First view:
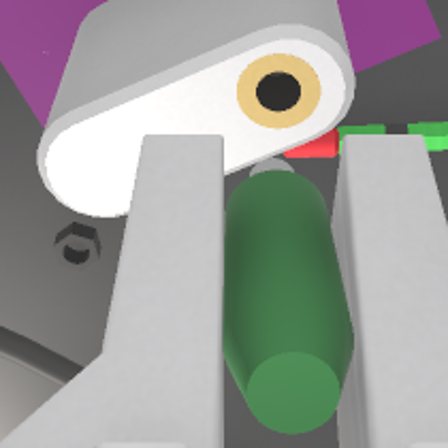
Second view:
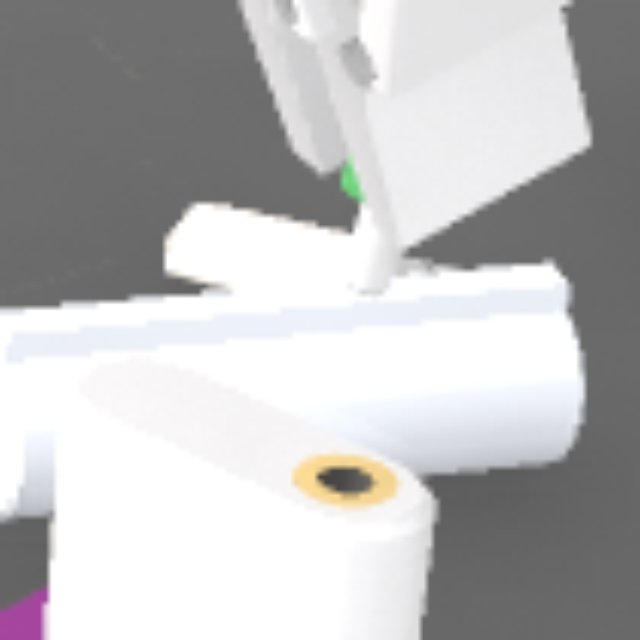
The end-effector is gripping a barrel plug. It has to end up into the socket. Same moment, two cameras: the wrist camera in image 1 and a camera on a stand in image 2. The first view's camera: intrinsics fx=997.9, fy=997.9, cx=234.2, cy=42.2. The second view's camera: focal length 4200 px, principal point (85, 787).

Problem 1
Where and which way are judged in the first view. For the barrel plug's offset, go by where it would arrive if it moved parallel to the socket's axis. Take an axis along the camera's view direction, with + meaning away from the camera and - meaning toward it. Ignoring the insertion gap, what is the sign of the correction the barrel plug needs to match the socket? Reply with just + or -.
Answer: +
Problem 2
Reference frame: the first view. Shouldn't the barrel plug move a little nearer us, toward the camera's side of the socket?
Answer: No
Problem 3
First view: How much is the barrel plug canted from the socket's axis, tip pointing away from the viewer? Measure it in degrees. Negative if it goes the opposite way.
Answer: +10.1
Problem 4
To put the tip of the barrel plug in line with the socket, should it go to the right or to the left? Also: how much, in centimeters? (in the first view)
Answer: Right, 0.16 cm
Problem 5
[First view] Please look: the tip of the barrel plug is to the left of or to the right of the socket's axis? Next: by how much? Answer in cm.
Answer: Left, 0.16 cm
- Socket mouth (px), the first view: (278, 91)
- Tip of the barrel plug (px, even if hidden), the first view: (272, 177)
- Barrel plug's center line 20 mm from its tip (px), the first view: (279, 257)
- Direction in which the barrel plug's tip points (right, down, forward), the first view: [0.00, -0.26, 0.97]
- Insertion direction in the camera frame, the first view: [0.00, -0.42, 0.91]
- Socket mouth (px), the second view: (345, 480)
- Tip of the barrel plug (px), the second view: (364, 289)
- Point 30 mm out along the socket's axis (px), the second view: (375, 231)
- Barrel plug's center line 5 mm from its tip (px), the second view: (376, 246)
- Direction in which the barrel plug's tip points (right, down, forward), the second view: [-0.23, 0.85, 0.48]
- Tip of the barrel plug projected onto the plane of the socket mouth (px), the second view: (343, 472)
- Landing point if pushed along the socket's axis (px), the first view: (266, 88)
